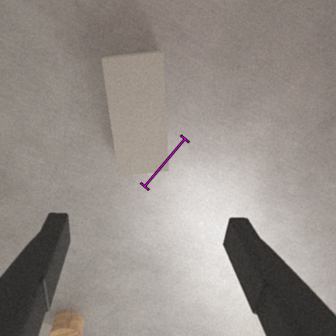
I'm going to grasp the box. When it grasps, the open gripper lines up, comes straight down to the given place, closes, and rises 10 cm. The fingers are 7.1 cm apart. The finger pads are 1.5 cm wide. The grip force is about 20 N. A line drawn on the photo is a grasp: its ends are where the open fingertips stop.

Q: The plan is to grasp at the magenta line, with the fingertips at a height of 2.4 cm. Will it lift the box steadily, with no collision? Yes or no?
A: No
